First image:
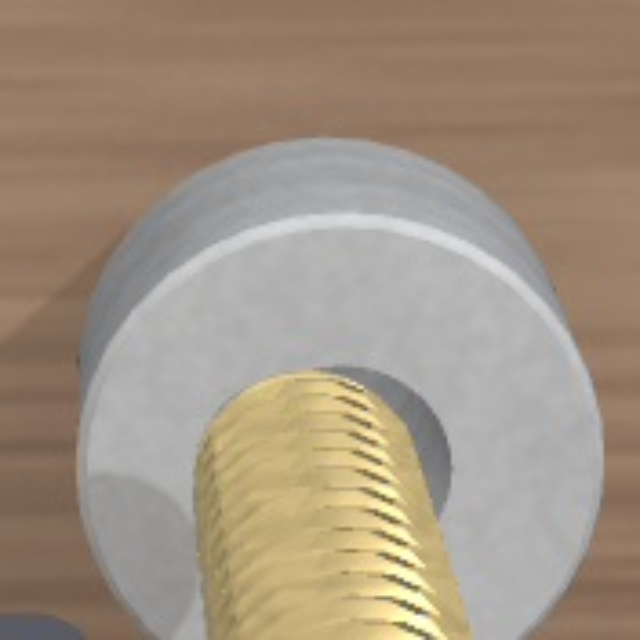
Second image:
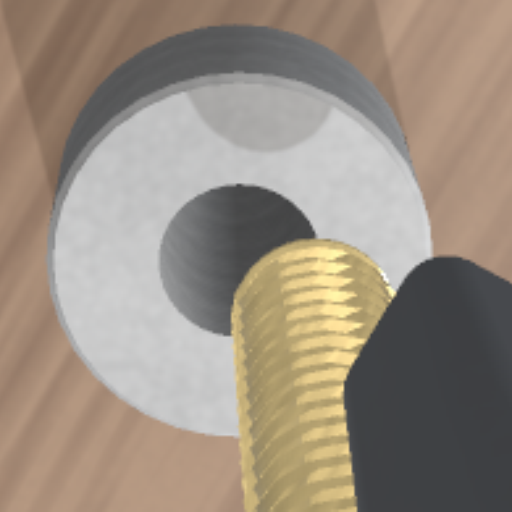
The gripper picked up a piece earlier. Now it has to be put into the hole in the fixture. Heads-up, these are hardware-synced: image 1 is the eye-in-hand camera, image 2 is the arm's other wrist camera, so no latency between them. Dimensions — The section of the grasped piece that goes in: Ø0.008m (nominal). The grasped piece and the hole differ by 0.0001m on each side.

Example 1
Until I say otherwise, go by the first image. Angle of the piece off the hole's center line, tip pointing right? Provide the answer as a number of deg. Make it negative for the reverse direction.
-1
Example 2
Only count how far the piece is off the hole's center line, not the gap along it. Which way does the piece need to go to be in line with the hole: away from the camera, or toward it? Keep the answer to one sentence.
It needs to go away from the camera.
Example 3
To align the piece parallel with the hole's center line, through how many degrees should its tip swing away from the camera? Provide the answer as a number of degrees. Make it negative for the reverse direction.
-2
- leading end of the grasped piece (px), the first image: (303, 474)
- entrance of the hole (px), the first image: (341, 471)
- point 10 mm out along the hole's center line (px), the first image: (369, 624)
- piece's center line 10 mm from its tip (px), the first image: (335, 631)
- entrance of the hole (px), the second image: (239, 261)
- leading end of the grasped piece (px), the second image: (314, 311)
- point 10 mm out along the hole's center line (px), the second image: (245, 362)
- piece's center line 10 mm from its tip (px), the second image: (334, 433)
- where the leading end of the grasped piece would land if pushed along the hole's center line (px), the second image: (306, 258)
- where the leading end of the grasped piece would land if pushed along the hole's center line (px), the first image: (291, 397)
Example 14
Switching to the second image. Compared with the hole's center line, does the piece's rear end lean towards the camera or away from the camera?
away
